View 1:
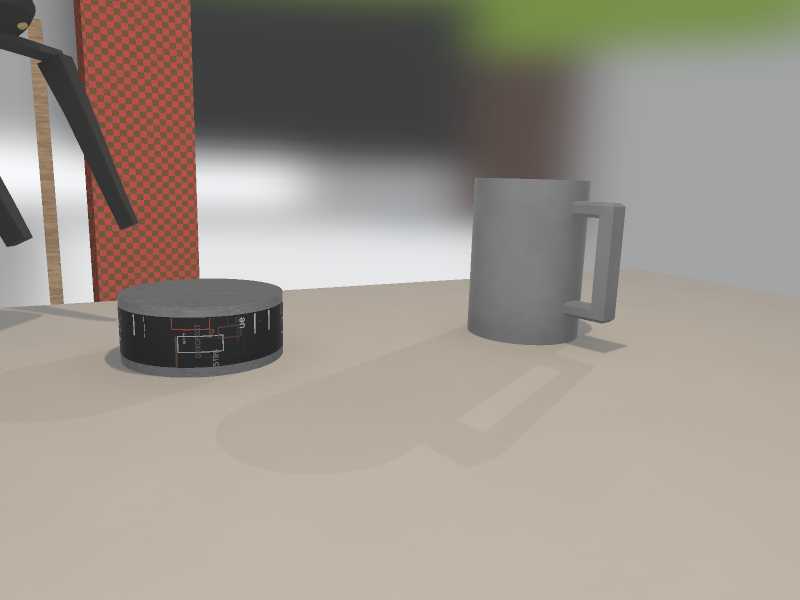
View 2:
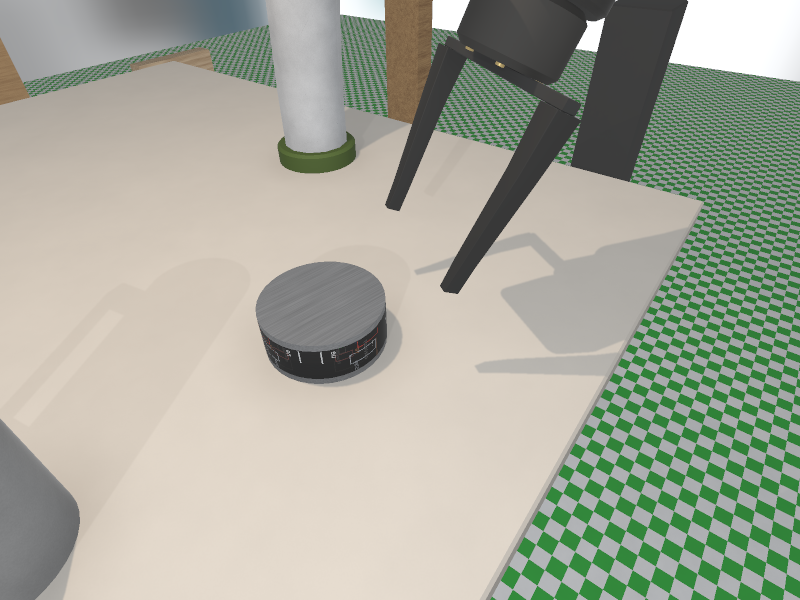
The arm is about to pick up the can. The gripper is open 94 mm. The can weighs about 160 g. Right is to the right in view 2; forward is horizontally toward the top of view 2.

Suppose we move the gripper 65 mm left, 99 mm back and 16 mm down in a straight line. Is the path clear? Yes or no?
Yes
